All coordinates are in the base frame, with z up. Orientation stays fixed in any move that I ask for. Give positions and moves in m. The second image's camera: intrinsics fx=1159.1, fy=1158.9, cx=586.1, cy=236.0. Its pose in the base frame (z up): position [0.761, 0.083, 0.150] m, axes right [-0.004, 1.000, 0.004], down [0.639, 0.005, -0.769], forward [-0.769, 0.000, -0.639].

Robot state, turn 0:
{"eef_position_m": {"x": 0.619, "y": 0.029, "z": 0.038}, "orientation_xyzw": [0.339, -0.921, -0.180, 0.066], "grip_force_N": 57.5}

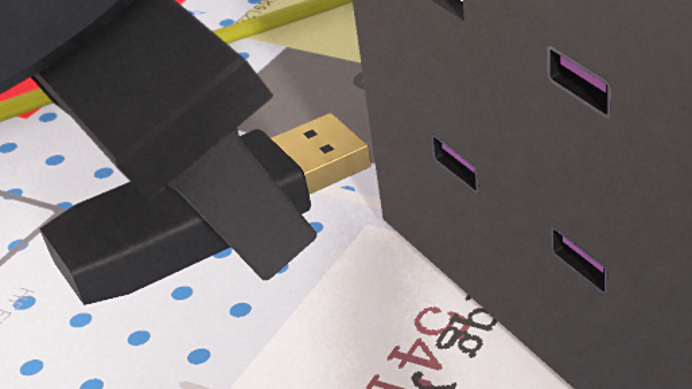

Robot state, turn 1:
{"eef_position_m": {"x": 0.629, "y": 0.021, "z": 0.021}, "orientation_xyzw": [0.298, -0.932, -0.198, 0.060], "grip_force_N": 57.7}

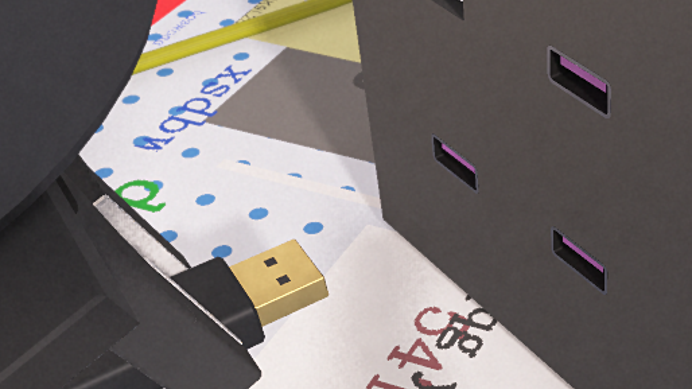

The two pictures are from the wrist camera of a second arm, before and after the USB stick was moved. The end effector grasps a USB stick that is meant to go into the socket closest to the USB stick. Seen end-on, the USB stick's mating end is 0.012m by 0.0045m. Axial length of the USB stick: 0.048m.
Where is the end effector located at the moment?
{"x": 0.629, "y": 0.021, "z": 0.021}
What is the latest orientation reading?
[0.298, -0.932, -0.198, 0.060]
